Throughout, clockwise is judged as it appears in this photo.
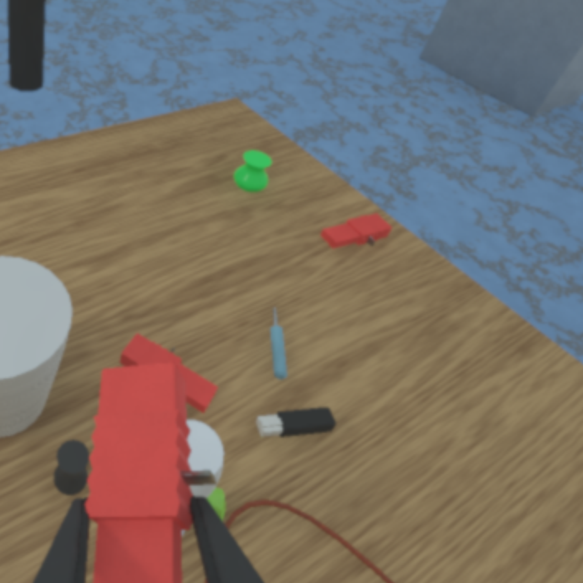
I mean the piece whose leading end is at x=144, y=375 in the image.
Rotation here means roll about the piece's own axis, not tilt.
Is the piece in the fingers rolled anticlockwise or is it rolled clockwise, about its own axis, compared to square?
Anticlockwise

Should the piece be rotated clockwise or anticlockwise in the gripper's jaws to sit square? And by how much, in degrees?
Clockwise, 19 degrees
